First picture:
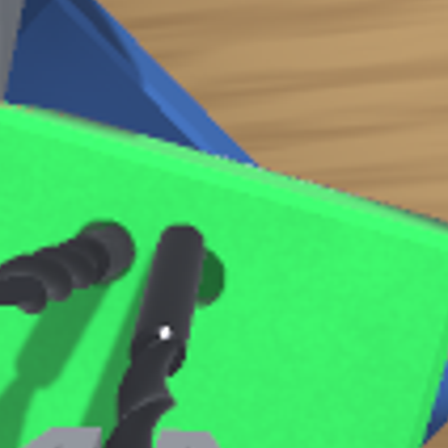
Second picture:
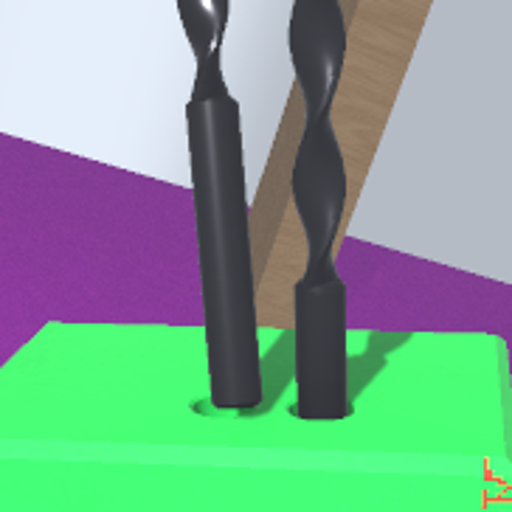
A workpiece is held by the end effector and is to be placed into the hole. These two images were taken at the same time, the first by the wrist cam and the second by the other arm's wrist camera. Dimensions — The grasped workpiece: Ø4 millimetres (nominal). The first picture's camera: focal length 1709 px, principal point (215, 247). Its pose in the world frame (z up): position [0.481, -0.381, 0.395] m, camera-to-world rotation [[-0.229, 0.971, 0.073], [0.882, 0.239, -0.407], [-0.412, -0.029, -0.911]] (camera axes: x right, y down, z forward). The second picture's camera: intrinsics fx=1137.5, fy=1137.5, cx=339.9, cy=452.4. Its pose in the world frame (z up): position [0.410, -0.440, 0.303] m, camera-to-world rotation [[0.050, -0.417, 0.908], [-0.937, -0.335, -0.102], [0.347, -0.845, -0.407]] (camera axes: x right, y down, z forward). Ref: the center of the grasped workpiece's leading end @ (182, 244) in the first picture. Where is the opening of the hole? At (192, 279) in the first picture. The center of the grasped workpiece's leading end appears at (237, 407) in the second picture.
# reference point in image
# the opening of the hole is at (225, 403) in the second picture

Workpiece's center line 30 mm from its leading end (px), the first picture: (147, 396)
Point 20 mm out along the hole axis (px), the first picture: (167, 300)
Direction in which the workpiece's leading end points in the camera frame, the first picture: [0.06, -0.34, 0.94]
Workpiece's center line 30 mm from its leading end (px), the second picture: (203, 3)
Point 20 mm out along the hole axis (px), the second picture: (212, 149)
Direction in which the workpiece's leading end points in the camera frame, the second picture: [0.07, 0.99, 0.15]
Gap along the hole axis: 0.9 mm
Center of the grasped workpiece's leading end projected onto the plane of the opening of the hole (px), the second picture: (238, 417)
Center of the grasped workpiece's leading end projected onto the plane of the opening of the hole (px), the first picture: (183, 243)
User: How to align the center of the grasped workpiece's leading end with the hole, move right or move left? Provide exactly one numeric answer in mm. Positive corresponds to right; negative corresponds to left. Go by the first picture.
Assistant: +0.8
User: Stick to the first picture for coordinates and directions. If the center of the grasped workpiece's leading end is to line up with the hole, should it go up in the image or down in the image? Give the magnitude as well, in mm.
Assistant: Down, 3.0 mm
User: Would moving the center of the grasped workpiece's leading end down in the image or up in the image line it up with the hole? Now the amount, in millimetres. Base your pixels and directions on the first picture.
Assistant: Down, 3.0 mm
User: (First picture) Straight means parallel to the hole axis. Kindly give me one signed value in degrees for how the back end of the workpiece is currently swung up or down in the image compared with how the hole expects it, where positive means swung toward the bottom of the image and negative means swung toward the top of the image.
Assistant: +17°
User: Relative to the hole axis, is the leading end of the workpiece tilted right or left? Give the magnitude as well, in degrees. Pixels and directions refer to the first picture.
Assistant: Left, 1°
